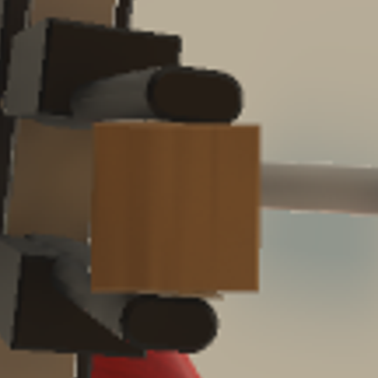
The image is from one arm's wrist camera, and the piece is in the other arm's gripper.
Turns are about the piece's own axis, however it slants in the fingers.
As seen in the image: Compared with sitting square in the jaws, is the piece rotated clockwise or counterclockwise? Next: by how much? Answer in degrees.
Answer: counterclockwise, 6°
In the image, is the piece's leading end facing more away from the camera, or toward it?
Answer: toward
